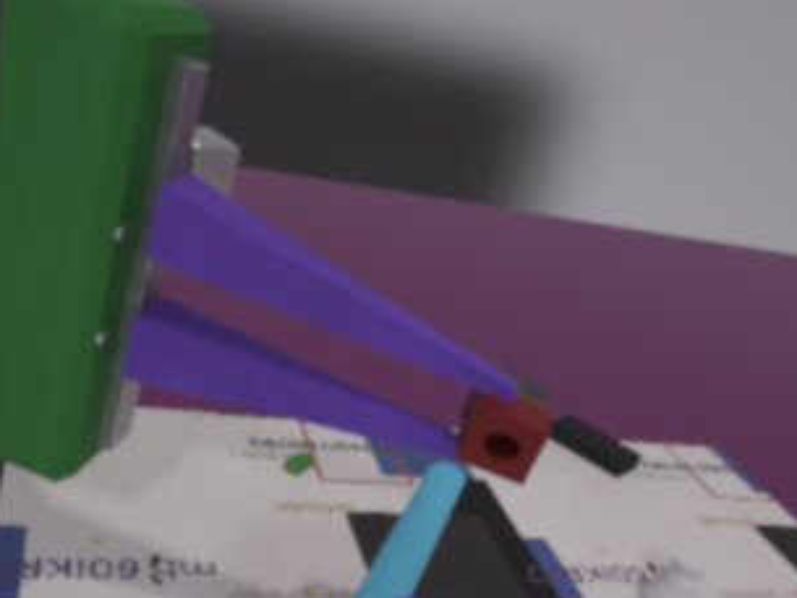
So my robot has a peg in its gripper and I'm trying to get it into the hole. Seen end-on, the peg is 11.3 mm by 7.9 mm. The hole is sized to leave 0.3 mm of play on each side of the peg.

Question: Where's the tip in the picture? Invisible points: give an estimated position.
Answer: (446, 475)
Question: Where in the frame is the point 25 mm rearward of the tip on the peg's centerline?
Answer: (425, 514)
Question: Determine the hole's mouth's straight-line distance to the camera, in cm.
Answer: 26.7 cm
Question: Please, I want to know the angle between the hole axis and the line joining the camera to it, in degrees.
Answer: 26°
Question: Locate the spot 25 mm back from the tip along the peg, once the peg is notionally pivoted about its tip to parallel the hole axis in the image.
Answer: (439, 520)
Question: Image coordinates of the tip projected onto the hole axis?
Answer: (500, 487)
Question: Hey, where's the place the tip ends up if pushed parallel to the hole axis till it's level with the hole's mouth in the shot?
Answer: (451, 436)
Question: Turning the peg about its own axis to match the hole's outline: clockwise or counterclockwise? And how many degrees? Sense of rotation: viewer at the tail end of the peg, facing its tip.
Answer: clockwise, 10°
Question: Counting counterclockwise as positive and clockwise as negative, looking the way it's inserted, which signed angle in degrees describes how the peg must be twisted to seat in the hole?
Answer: -10°
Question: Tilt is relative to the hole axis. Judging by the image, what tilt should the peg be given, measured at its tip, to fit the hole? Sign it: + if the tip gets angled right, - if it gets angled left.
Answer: -8°
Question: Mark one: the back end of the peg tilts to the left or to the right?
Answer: left
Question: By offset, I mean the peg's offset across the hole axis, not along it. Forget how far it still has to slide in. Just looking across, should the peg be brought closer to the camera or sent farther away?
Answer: farther away
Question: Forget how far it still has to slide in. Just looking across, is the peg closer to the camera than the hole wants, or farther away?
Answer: closer
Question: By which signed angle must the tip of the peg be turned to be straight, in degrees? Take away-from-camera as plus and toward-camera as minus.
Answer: -3°
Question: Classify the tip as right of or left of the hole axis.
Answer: left
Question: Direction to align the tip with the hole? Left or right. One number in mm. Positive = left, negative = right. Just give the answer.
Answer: -16
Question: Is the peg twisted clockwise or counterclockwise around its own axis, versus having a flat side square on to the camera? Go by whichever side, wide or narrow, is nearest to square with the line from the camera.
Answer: counterclockwise
